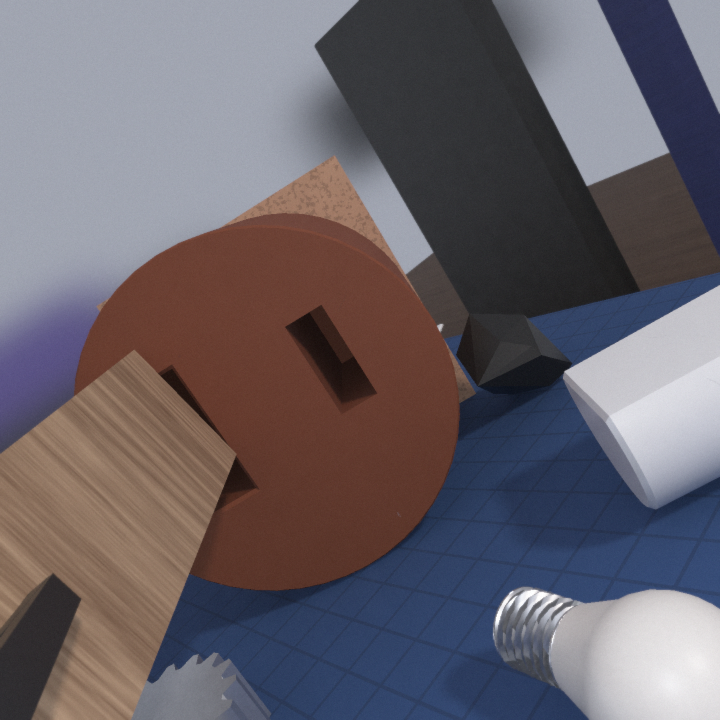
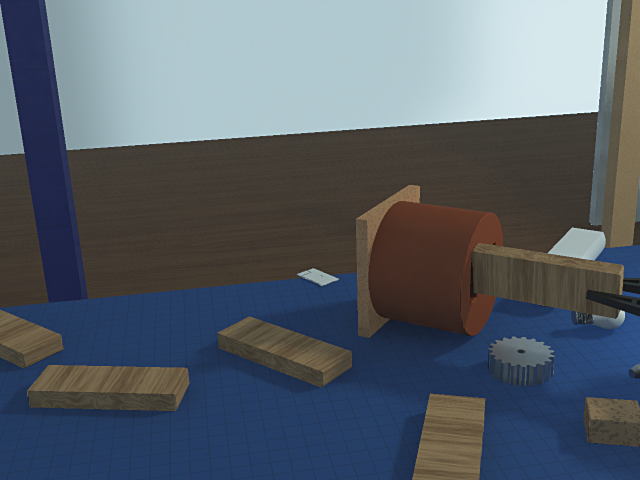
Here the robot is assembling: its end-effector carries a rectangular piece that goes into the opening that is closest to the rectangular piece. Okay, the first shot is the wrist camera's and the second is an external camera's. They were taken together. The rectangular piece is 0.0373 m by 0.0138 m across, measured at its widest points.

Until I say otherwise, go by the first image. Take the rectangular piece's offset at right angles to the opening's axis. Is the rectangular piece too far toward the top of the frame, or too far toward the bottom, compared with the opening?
Too far toward the top
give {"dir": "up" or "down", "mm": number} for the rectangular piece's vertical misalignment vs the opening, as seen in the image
{"dir": "up", "mm": 8}
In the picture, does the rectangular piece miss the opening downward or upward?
It misses upward in the picture.
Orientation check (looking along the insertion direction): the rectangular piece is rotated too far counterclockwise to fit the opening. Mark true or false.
True
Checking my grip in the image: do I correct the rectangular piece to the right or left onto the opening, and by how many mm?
Right, 5 mm
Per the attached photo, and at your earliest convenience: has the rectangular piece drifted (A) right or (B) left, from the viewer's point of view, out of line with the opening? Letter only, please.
B
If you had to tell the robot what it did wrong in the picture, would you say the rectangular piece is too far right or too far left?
I'd say it's too far left.
